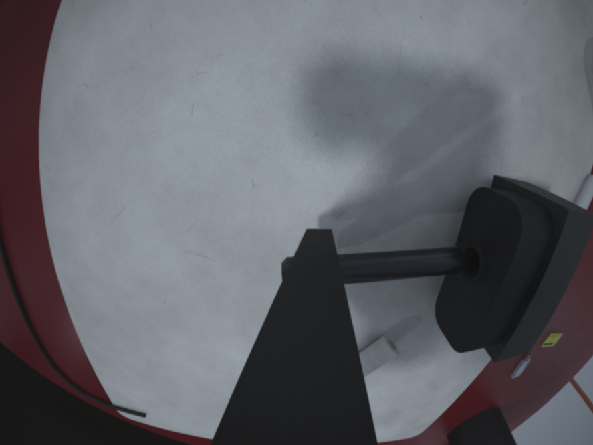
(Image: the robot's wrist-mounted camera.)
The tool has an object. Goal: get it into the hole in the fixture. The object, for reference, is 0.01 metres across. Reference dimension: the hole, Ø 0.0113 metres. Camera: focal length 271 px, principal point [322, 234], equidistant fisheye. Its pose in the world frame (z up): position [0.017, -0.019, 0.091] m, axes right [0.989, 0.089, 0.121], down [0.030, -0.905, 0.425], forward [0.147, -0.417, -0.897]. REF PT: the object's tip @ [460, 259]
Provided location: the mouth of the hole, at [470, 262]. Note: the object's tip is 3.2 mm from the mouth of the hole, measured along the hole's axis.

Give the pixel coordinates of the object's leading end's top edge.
[460, 250]

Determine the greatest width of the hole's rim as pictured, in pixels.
30 px

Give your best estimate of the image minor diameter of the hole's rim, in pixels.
18 px

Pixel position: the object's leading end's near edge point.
[465, 259]

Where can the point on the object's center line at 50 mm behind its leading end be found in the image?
[326, 270]

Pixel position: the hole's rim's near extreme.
[479, 262]

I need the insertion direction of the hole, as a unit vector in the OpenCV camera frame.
[0.99, 0.03, 0.15]

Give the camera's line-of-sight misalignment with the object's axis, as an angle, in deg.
56°

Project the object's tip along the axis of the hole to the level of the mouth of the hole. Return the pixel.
[467, 259]

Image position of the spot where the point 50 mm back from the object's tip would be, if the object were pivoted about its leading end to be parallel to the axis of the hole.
[327, 259]

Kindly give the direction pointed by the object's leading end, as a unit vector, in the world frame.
[1.00, 0.10, 0.03]

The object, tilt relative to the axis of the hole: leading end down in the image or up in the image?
Up

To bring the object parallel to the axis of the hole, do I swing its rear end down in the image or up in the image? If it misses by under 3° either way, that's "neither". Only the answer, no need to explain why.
Up

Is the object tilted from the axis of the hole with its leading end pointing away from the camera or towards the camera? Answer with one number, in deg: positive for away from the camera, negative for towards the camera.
-4

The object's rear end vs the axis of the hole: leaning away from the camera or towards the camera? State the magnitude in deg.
Away, 4°

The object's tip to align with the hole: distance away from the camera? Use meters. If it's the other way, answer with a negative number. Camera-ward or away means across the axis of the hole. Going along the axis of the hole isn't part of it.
-0.0019

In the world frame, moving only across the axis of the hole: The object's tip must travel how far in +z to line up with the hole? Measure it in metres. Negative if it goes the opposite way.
0.0023
